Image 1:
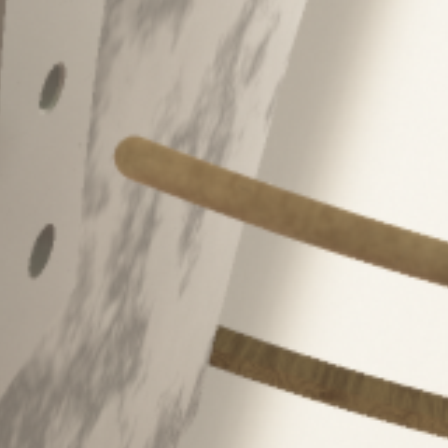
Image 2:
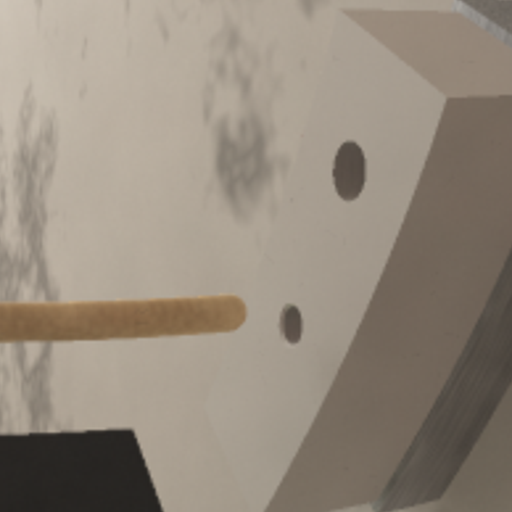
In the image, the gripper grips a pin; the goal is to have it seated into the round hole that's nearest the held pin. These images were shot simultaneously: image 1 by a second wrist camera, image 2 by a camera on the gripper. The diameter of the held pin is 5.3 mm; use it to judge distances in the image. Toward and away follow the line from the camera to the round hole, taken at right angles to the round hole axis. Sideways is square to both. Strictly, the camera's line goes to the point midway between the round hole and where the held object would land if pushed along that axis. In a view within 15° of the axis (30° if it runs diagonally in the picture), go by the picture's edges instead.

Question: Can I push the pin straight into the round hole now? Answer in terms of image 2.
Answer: No. Shift the pin 2.6 mm down in the image and 3.6 mm away from the camera. Then push it straight in.
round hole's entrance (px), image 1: (52, 88)
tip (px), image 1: (116, 150)
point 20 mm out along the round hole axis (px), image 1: (203, 148)
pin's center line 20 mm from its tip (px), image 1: (272, 208)
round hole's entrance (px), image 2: (290, 325)
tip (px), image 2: (244, 311)
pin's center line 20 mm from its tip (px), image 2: (111, 320)
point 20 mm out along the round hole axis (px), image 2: (166, 336)
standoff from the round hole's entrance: 9.5 mm
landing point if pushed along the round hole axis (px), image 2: (302, 306)
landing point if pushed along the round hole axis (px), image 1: (46, 121)
